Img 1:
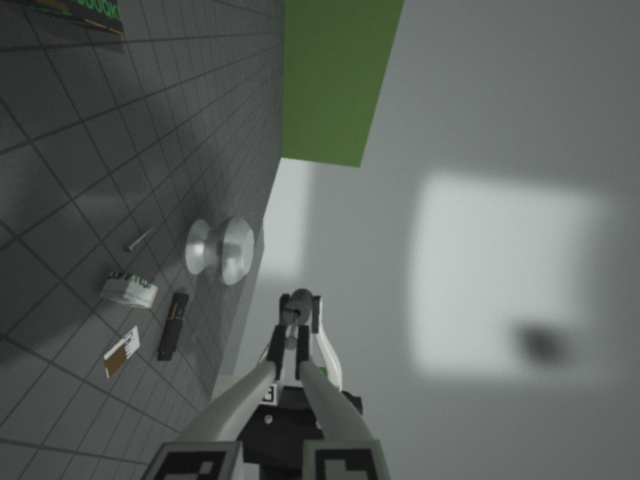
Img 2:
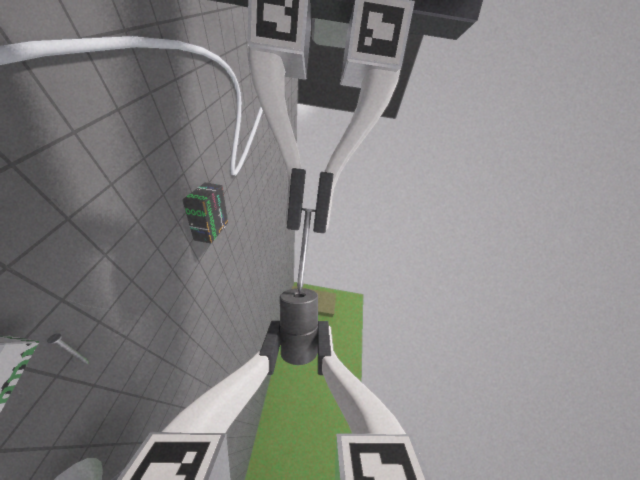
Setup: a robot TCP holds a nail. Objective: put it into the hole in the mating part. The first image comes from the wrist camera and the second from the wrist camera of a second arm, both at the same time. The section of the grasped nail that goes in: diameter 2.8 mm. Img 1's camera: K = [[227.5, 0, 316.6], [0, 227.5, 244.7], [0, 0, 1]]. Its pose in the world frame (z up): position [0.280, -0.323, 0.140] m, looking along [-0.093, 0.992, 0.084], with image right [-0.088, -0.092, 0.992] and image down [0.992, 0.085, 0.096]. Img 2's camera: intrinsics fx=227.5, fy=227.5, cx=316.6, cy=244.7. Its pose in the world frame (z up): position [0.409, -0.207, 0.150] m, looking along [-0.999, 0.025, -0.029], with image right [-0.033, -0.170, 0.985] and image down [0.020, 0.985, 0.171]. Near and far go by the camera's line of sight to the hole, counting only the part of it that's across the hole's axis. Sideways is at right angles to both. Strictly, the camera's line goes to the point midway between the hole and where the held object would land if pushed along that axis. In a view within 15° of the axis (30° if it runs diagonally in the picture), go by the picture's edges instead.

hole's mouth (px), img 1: (295, 313)
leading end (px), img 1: (295, 312)
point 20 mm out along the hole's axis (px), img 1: (289, 327)
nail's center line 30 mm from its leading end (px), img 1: (292, 335)
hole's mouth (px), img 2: (299, 294)
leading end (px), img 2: (299, 293)
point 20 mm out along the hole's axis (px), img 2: (298, 250)
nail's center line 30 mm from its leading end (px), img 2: (306, 227)
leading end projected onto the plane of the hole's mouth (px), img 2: (299, 294)
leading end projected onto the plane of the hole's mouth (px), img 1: (295, 312)
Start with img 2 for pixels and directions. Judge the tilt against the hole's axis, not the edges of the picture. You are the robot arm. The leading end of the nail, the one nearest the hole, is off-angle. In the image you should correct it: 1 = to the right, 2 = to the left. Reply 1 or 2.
1
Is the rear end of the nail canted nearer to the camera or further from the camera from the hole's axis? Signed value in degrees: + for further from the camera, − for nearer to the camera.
-1
